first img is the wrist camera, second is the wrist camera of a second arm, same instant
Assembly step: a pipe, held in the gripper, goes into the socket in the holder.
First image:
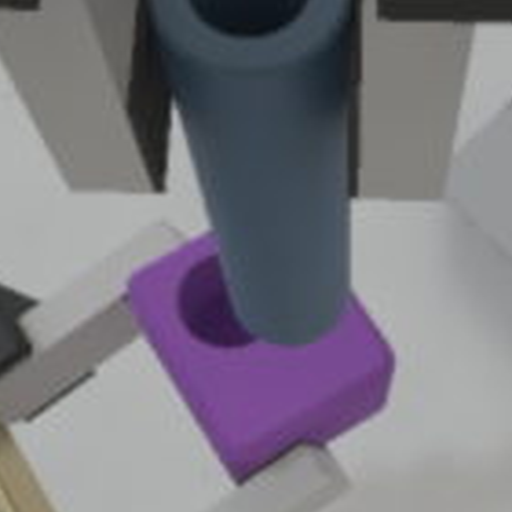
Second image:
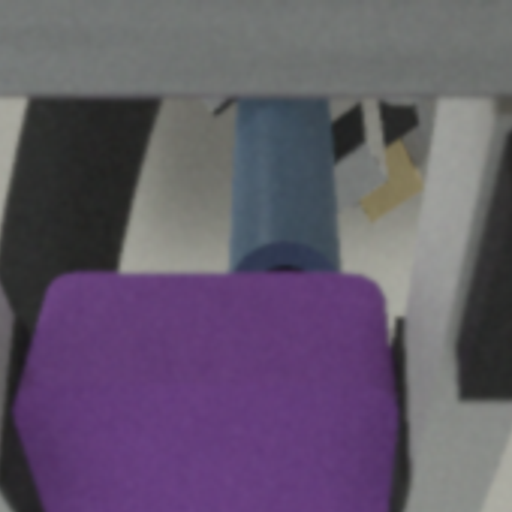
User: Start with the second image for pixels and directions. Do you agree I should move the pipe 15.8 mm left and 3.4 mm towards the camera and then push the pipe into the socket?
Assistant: Yes. It's already straight, so go ahead.
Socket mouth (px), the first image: (229, 299)
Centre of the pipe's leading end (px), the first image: (290, 290)
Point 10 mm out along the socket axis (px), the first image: (224, 278)
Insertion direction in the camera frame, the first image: [-0.05, 0.28, 0.96]
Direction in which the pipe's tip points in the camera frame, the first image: [-0.02, 0.29, 0.96]
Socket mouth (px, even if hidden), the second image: (178, 376)
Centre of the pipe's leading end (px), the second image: (285, 300)
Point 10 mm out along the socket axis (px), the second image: (183, 335)
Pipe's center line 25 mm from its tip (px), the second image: (284, 219)
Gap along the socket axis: 28.7 mm
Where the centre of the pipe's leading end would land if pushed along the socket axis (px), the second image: (283, 408)
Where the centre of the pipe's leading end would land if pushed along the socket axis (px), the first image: (293, 348)
